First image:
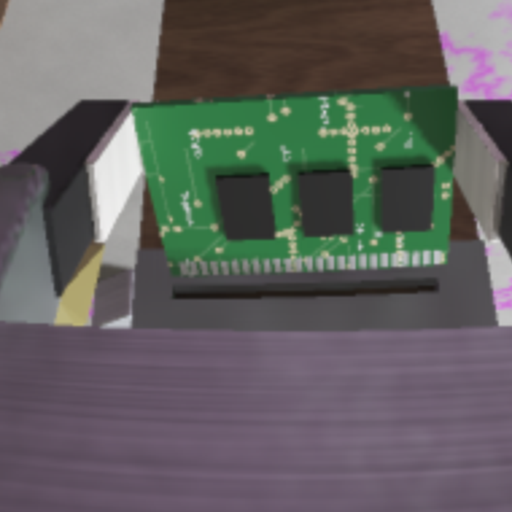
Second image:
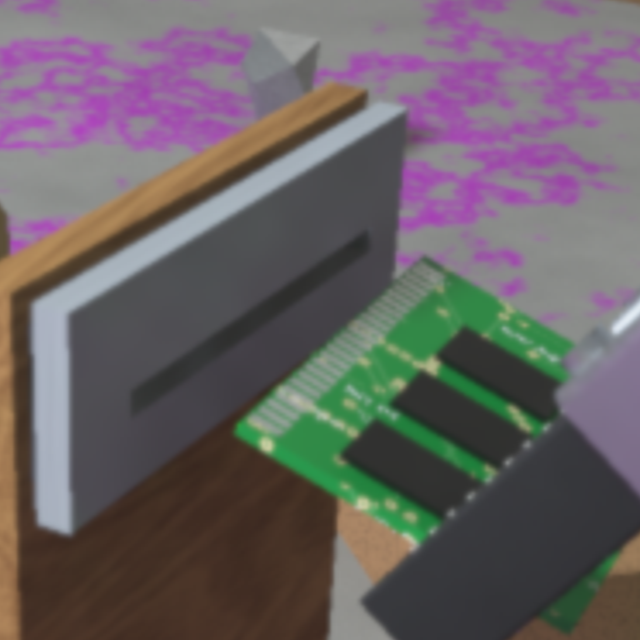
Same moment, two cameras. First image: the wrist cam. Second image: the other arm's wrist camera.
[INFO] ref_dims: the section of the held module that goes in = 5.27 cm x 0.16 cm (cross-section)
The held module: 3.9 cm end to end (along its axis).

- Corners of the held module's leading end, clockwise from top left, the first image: (176, 271), (442, 258), (443, 264), (175, 277)
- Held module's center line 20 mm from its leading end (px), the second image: (492, 427)
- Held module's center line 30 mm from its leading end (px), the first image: (296, 141)
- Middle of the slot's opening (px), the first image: (306, 289)
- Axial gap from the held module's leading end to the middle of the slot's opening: 0.0097 m
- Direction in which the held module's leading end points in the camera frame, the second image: [-0.84, -0.52, 0.12]
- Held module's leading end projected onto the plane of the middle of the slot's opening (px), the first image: (307, 290)
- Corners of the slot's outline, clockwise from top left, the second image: (131, 390), (371, 226), (369, 251), (131, 418)
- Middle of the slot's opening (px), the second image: (261, 314)
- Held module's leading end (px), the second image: (337, 335)
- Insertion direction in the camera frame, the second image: [-0.88, -0.30, 0.38]
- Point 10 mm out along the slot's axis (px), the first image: (307, 268)
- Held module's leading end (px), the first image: (308, 269)
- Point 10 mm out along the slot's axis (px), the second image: (340, 335)
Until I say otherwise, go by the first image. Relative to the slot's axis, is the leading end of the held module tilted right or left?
Right
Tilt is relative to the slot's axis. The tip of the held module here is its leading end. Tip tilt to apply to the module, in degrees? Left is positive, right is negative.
+6.2°
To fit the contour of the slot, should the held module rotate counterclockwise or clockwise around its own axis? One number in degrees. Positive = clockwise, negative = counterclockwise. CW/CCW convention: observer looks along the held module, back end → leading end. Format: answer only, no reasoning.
-2.0
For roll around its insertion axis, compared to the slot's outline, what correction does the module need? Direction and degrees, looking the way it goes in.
Counterclockwise 2.0°
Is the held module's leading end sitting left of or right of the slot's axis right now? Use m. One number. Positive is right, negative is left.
0.0002
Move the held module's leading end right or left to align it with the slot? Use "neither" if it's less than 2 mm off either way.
neither
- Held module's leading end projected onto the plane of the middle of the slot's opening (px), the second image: (261, 314)
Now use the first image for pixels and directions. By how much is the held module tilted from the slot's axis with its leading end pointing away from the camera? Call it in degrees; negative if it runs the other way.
-18.9
